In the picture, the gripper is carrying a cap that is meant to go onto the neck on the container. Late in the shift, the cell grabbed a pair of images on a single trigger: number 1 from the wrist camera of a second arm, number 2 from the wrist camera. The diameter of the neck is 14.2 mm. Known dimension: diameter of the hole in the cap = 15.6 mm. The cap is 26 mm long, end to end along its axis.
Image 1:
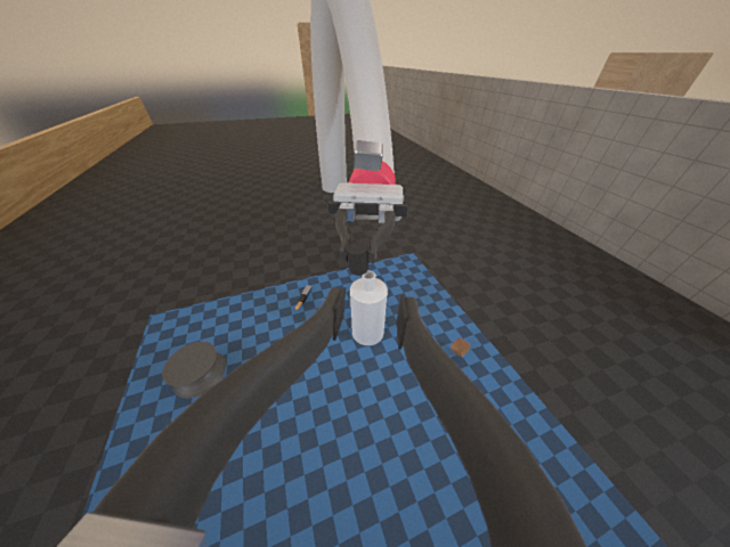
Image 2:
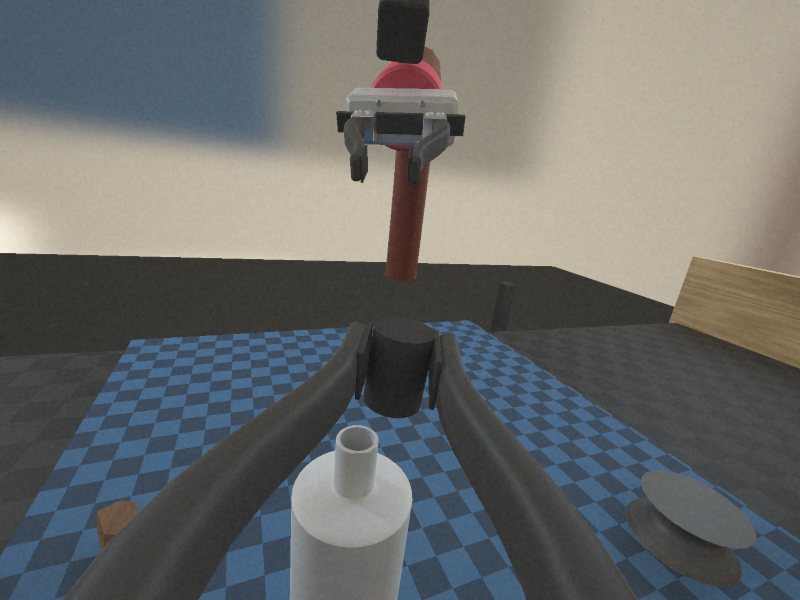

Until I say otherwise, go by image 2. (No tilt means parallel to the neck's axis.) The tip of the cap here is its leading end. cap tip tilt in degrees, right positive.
-3
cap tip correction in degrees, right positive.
3
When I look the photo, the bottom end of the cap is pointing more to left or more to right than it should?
left
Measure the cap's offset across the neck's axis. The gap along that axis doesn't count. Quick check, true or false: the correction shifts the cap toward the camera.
True
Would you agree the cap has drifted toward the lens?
No
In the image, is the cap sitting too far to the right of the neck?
Yes
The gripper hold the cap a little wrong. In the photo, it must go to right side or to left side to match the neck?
Left side
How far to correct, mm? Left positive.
10.2 mm
